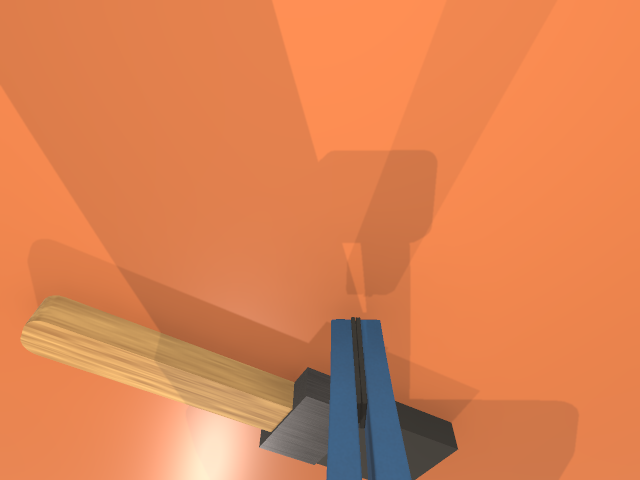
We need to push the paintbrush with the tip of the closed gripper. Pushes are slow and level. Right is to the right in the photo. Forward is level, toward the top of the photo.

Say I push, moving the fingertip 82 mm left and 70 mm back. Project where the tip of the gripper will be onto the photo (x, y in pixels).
[156, 443]

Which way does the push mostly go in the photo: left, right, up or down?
left

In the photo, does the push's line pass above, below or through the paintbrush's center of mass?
Above it

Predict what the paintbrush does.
It slides, and turns counterclockwise by about 40° (seen from above).
